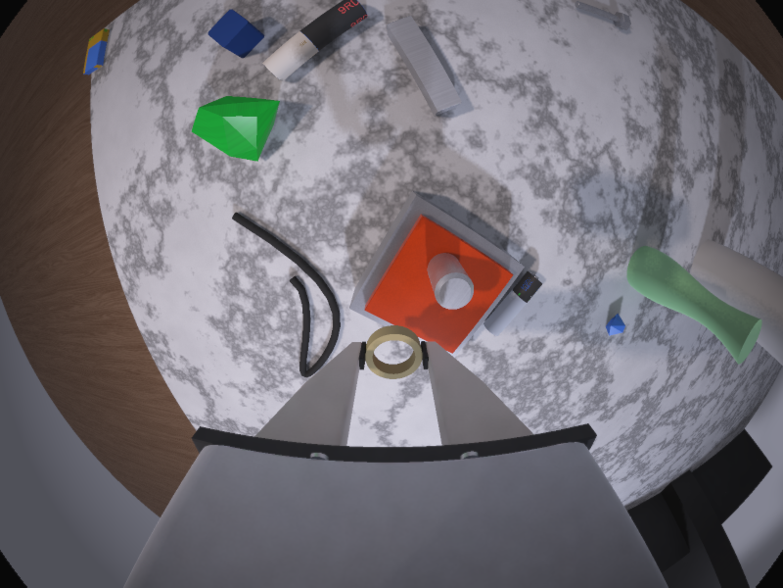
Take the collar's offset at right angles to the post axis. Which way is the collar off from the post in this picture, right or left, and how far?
Left, 31.3 mm

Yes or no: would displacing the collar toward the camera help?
Yes

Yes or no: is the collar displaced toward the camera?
No

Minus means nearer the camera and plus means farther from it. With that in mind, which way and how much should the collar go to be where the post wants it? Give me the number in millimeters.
-19.6 mm
